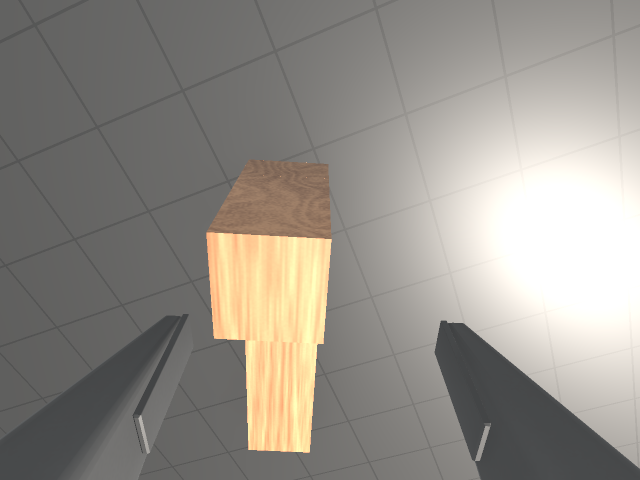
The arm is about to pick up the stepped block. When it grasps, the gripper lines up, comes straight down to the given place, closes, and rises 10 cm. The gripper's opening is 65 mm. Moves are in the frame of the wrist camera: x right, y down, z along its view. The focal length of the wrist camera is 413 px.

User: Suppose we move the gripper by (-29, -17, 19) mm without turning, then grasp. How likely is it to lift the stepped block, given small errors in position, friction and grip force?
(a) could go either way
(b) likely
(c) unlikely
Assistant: a
